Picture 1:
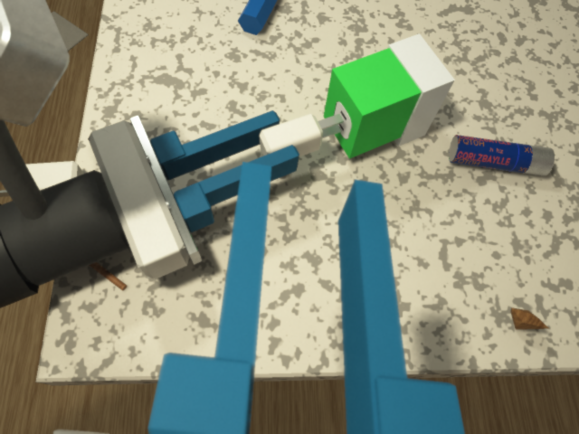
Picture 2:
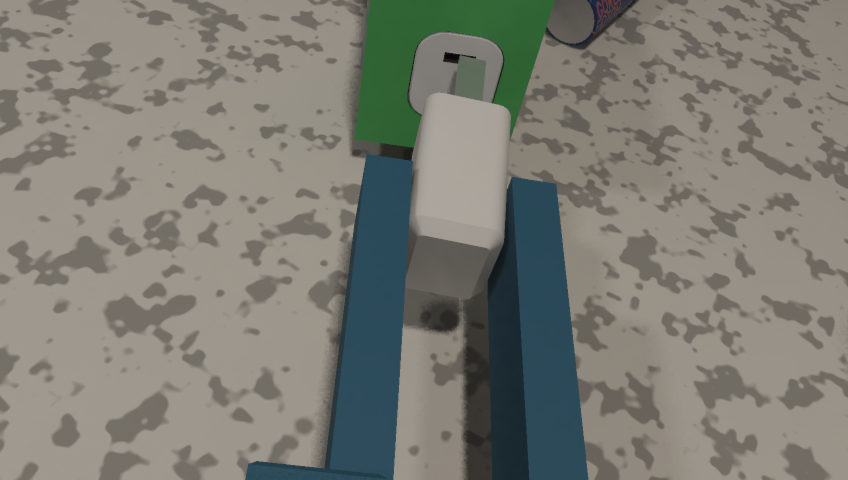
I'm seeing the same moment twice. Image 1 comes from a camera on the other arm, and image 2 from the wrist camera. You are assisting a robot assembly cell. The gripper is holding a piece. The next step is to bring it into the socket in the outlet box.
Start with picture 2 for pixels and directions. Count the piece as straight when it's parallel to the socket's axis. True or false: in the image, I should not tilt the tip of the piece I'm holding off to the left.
False
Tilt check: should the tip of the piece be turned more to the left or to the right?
left
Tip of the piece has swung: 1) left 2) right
2
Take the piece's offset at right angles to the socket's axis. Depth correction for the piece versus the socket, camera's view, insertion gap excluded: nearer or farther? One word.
farther
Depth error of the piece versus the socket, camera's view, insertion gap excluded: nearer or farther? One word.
nearer
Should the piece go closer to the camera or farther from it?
Farther
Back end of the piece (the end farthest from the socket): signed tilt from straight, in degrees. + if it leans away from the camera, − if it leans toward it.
2°
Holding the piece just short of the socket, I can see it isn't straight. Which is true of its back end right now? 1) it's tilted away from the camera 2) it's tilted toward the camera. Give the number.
1
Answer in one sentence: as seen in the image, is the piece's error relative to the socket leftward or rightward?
Its error is rightward.
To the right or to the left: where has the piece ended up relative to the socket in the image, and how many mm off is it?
To the right, 2.9 mm
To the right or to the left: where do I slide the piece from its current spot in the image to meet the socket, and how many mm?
To the left, 2.9 mm
